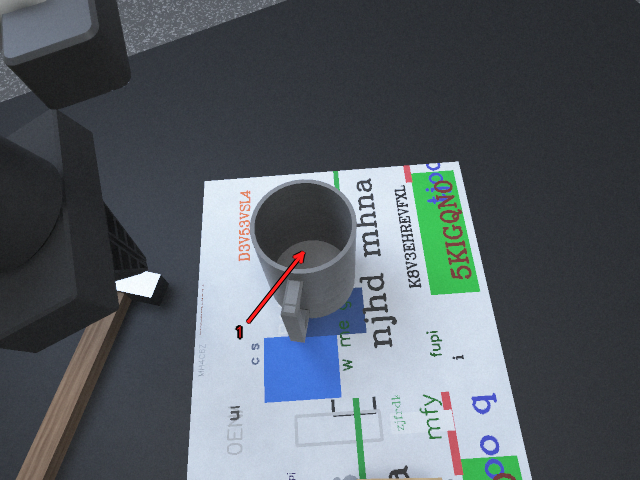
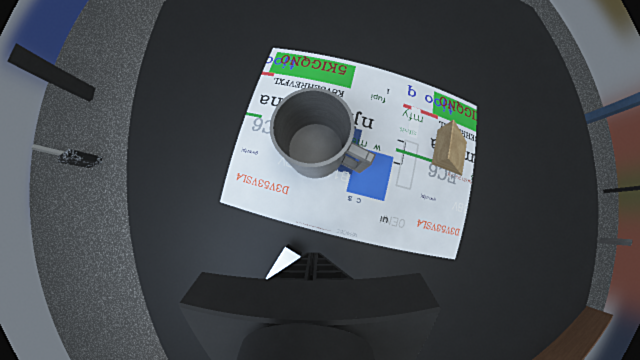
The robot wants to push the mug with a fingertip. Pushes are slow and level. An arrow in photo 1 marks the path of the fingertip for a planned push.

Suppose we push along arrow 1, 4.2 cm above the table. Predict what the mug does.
It slides, and turns clockwise by about 25° (seen from above).
